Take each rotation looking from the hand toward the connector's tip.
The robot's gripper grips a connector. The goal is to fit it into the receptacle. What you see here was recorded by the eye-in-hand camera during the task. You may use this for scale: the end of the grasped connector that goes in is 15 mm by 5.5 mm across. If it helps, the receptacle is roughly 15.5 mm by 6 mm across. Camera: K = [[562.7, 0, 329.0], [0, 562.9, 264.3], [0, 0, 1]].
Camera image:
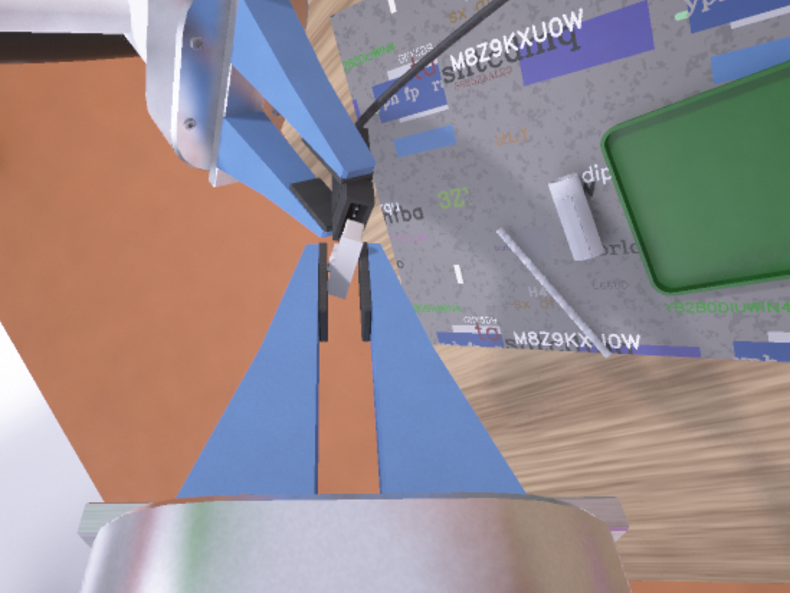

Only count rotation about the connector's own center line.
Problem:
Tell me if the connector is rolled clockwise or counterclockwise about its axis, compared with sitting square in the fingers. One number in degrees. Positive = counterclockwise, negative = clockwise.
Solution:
-17
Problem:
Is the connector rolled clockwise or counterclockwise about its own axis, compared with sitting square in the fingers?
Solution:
Clockwise
